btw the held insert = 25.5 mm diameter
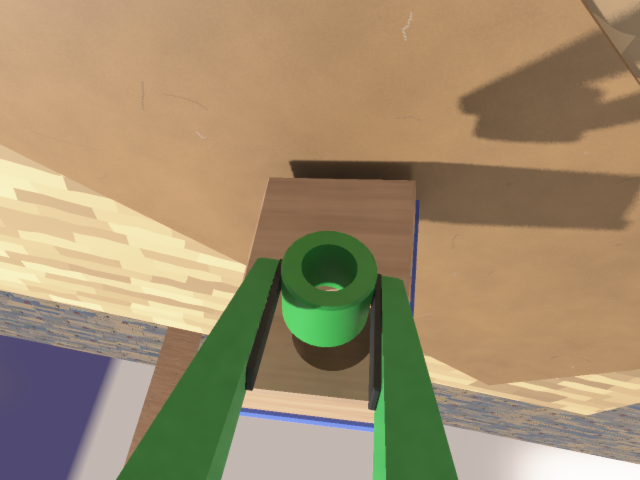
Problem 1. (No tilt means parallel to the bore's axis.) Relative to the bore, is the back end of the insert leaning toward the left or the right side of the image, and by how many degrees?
Toward the right side, 12 degrees

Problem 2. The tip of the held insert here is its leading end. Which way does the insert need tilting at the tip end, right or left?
Right

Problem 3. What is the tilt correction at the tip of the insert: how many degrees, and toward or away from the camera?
2° away from the camera

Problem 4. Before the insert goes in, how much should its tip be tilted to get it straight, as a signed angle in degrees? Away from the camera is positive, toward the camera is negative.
+2°

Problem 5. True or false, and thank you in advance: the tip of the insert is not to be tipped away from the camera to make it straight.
False
